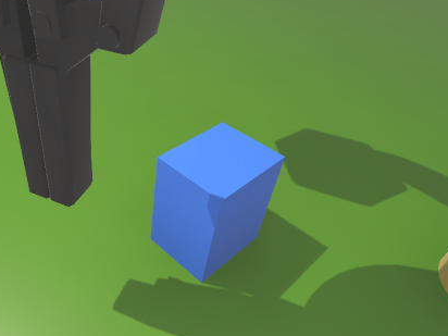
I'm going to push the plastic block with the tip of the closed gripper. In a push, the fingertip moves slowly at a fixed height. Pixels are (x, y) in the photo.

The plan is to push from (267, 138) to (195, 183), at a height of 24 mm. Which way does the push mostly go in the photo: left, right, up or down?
left

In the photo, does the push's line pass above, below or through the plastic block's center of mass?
Above it

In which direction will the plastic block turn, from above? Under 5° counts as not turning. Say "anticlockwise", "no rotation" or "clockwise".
anticlockwise
